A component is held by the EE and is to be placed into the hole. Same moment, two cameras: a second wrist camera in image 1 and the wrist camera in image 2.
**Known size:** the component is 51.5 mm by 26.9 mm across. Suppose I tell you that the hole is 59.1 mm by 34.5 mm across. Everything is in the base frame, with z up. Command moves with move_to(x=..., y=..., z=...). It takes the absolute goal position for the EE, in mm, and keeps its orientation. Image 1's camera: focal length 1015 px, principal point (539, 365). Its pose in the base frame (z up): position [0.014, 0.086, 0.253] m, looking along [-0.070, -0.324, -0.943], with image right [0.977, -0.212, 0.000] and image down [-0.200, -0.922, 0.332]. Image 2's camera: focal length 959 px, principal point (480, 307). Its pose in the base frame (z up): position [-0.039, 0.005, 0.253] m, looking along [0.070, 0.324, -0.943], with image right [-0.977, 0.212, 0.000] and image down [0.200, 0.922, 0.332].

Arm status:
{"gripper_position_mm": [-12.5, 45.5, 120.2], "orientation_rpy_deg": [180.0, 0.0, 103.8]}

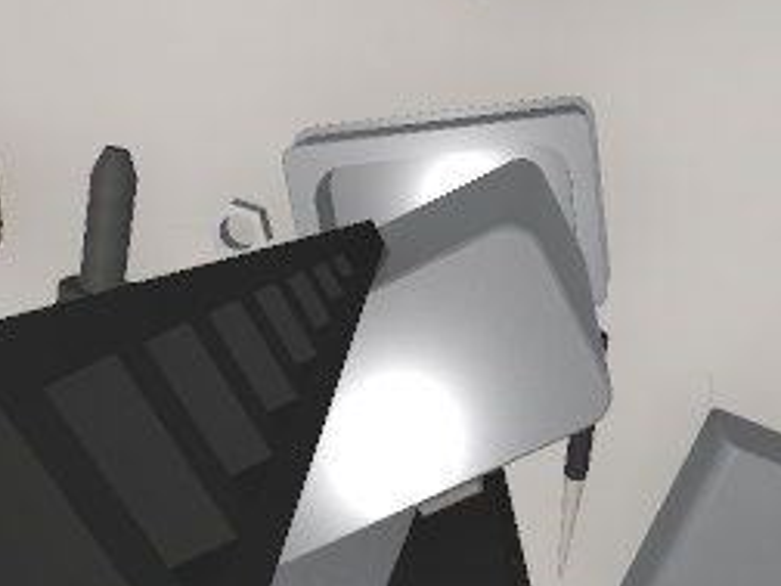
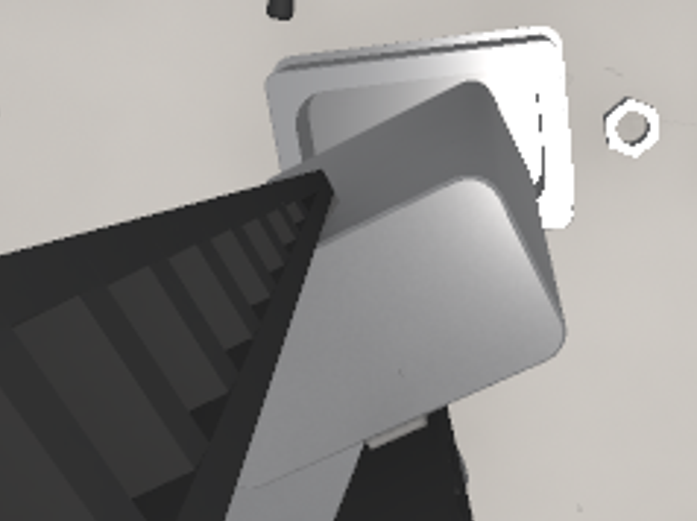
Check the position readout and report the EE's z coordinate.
120.2

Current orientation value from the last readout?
[180.0, 0.0, 103.8]

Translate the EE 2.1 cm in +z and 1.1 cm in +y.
move_to(x=-12.5, y=56.5, z=141.2)

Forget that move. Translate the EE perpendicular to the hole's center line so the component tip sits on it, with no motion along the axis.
move_to(x=-15.2, y=46.0, z=120.2)
